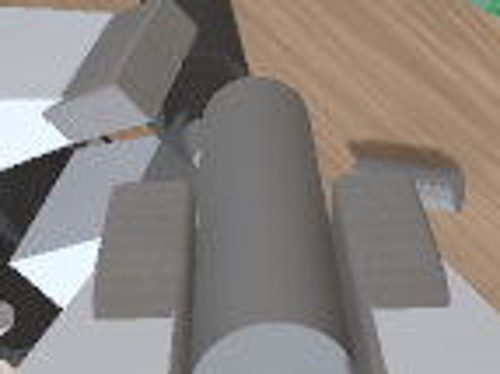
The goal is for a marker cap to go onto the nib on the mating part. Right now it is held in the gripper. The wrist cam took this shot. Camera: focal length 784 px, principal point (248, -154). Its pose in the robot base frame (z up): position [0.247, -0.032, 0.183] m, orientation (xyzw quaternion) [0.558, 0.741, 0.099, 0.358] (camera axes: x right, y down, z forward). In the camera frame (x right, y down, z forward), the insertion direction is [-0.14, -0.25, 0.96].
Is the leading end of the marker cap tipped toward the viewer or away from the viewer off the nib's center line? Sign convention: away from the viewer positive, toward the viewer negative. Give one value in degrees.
2
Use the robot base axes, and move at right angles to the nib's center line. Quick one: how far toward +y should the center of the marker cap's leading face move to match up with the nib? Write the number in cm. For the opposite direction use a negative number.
-0.4
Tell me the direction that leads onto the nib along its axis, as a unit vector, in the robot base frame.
[0.44, -0.45, -0.77]
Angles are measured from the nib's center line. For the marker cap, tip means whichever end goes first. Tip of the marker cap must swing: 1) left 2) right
1
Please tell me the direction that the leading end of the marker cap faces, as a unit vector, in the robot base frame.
[0.45, -0.35, -0.82]
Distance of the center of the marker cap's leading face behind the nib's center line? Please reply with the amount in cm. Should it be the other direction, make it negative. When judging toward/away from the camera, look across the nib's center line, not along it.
-0.6
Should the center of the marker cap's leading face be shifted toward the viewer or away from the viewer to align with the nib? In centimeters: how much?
Away, 0.6 cm
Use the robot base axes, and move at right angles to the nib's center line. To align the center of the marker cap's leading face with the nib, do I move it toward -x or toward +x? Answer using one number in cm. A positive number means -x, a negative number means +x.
-0.7
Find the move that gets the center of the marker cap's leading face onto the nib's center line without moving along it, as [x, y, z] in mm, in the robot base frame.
[6.5, -3.9, 6.0]
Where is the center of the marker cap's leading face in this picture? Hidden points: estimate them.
(256, 124)
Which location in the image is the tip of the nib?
(206, 159)
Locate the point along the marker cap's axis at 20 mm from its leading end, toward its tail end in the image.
(262, 224)
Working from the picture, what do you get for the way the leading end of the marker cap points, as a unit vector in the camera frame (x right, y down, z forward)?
[-0.03, -0.23, 0.97]
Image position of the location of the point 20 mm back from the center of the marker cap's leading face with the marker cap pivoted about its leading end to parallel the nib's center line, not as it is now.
(281, 226)
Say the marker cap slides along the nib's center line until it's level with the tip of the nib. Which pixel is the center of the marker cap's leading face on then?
(253, 113)
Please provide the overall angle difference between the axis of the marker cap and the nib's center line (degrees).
6°
